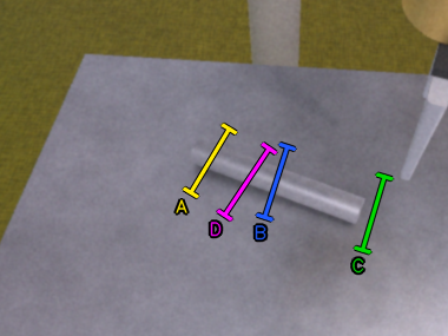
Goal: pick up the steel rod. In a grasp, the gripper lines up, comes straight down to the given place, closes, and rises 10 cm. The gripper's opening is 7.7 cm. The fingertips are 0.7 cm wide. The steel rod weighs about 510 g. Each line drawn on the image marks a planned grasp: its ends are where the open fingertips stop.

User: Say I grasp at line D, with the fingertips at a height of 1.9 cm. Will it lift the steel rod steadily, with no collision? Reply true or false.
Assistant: false
